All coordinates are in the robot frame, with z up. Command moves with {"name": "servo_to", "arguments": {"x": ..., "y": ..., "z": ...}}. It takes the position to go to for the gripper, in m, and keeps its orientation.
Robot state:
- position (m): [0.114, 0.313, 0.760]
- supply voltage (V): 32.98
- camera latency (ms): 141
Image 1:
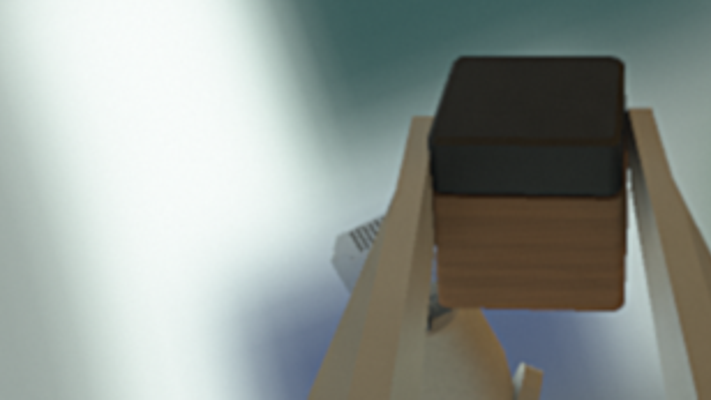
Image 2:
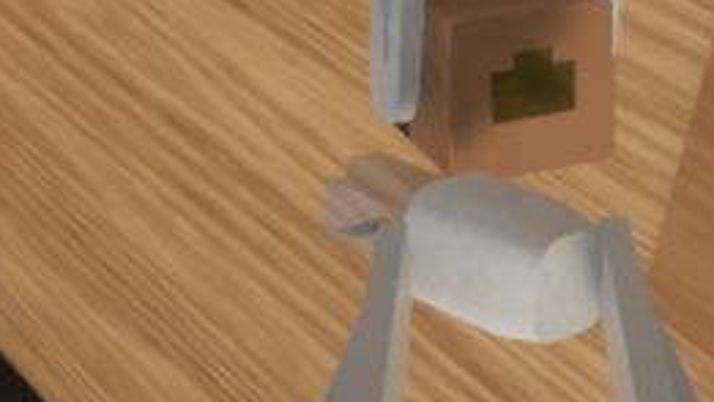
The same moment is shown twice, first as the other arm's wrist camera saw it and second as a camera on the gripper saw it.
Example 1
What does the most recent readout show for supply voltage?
32.98 V
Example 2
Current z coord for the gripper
0.760 m
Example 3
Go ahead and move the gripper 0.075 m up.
{"name": "servo_to", "arguments": {"x": 0.114, "y": 0.313, "z": 0.835}}
